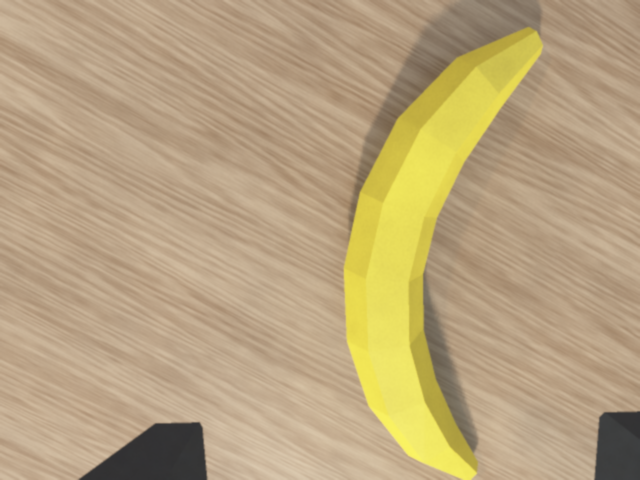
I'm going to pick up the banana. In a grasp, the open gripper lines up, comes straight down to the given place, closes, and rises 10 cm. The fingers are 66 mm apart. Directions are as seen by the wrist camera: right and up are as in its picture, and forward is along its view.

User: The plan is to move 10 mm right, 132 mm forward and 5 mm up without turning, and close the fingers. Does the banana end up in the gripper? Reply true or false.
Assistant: true

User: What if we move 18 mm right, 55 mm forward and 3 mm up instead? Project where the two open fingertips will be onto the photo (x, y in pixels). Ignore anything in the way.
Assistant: (314, 366) and (553, 360)

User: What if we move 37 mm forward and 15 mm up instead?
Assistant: (239, 336) and (513, 328)

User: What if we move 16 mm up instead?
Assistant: (205, 369) and (596, 358)

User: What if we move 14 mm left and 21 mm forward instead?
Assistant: (159, 420) and (473, 412)

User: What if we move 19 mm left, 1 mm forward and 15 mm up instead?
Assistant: (98, 372) and (482, 362)

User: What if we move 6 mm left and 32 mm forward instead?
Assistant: (212, 403) and (497, 395)

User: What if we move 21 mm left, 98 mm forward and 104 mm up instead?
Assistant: (208, 58) and (390, 50)
